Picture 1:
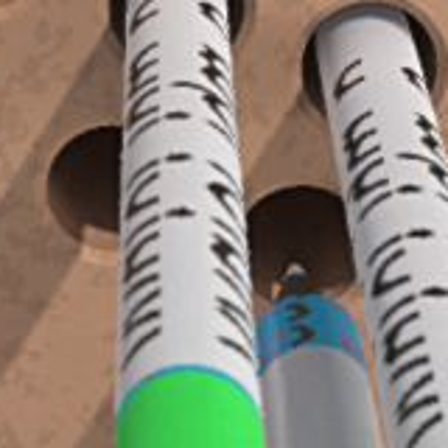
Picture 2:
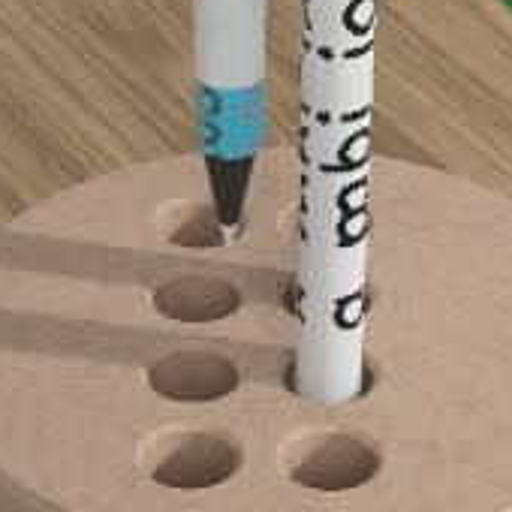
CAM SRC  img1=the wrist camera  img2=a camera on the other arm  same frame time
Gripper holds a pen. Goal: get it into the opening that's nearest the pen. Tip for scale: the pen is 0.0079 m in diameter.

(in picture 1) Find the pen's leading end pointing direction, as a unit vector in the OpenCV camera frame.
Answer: [-0.03, -0.43, 0.90]
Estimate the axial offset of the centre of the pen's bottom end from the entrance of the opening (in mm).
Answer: 16.2 mm
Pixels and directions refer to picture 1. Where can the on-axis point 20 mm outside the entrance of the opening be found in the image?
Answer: (314, 348)
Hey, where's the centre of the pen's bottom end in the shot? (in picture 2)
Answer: (228, 245)
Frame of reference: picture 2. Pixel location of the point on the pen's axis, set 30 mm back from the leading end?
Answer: (230, 22)
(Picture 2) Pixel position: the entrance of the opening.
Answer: (193, 370)
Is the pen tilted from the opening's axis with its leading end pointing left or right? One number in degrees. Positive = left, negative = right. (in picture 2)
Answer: +0.3
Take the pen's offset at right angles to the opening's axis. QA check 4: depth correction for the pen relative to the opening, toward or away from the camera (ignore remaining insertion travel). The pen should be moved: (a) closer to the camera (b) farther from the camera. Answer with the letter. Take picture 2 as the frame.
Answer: a
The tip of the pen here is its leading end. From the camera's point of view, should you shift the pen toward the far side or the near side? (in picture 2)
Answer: The near side
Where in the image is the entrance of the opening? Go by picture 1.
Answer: (301, 251)
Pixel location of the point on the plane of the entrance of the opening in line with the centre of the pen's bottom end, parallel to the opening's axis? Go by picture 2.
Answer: (228, 356)
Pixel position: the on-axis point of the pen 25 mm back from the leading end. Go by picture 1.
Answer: (314, 405)
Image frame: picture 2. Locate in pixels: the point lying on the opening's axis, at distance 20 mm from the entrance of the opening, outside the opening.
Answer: (191, 232)
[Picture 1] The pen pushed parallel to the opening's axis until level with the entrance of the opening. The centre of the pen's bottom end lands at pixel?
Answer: (285, 194)
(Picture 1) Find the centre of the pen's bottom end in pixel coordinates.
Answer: (294, 268)
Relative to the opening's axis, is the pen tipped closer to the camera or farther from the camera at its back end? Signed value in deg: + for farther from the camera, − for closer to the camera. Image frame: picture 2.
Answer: -0.4
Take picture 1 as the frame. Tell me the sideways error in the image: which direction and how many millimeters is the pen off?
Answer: Left, 0.7 mm
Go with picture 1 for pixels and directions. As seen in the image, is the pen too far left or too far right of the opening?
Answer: Too far left
